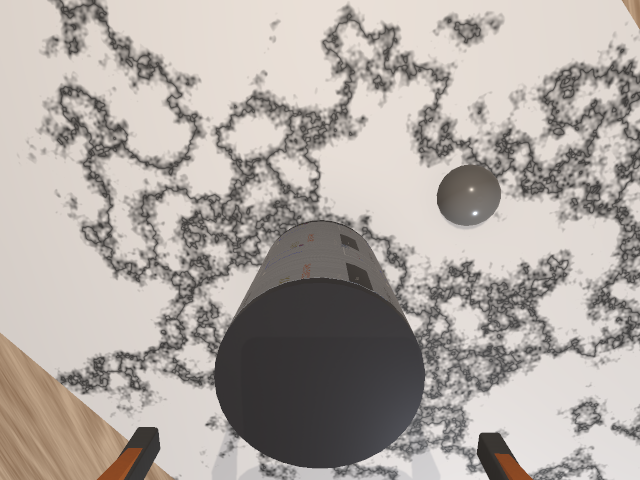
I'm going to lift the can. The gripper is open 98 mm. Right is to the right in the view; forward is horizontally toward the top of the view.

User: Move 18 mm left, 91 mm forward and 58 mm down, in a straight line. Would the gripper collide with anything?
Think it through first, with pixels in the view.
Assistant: Path of the gripper's tip: (318, 440) to (275, 141)
Height above the table: 128 mm to 70 mm
Nothing is in the way.
Answer: No.

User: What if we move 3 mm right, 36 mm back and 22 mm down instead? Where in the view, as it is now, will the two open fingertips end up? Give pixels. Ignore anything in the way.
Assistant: (202, 474) and (453, 478)

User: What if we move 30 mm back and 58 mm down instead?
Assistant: (217, 399) and (421, 402)

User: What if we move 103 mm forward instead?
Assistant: (116, 82) and (520, 87)

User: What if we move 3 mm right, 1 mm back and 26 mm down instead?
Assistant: (197, 388) and (457, 392)
